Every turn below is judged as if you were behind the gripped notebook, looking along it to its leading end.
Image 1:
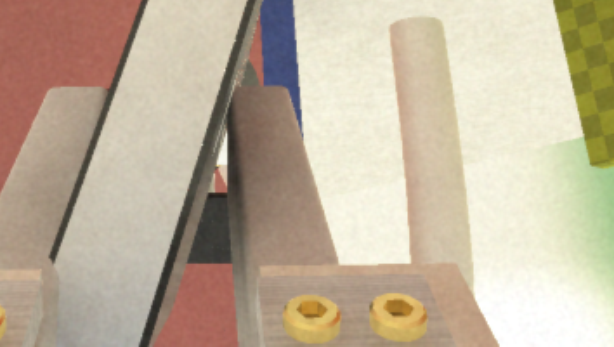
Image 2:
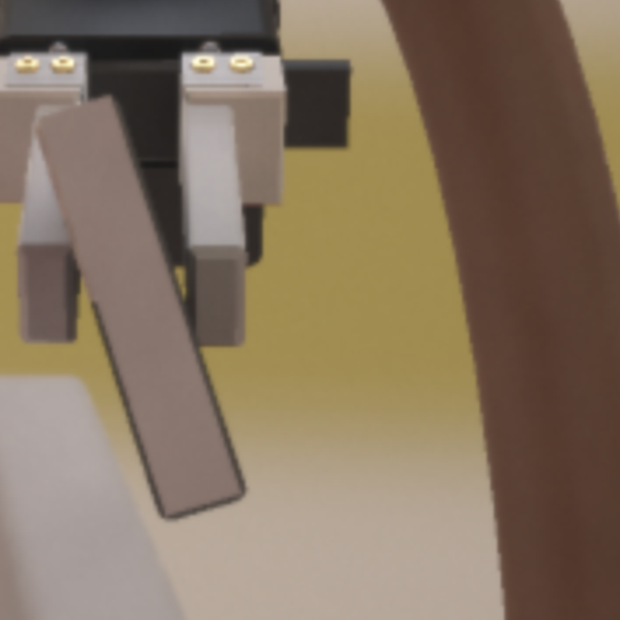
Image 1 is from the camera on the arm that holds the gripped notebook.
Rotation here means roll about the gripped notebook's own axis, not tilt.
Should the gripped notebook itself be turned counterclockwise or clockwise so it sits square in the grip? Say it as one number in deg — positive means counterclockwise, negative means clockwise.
18
